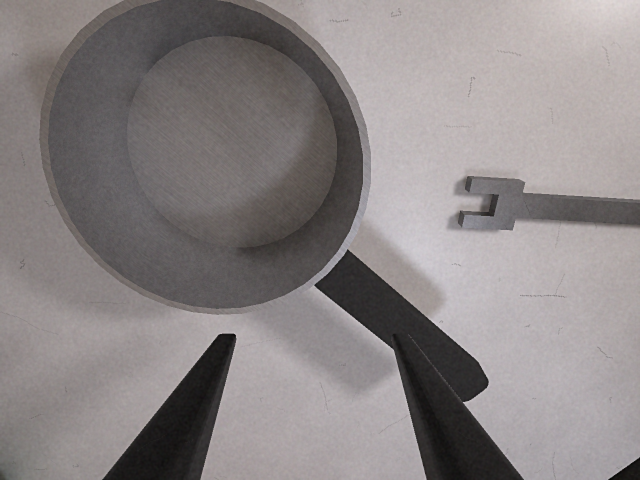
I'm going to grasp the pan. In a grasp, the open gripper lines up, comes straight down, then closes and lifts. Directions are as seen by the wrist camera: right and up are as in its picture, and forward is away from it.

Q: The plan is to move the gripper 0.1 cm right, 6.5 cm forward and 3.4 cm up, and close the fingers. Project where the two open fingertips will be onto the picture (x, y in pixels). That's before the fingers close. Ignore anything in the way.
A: [264, 242] and [372, 242]

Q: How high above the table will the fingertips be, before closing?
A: 3.8 cm

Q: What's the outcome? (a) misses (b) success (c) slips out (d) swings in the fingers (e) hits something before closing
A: d

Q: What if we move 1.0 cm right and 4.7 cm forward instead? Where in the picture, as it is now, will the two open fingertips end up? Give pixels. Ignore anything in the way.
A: [276, 314] and [394, 314]

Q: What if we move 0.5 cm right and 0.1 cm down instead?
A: [250, 340] and [406, 340]

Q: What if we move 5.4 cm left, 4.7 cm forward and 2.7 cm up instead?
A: [144, 259] and [263, 259]

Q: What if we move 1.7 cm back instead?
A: [225, 350] and [401, 350]

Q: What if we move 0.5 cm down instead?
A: [235, 351] and [391, 351]

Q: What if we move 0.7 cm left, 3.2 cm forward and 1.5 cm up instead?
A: [236, 287] and [363, 287]

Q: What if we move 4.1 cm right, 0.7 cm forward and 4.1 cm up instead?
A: [347, 227] and [495, 227]

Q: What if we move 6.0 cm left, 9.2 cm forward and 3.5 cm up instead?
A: [166, 241] and [263, 241]
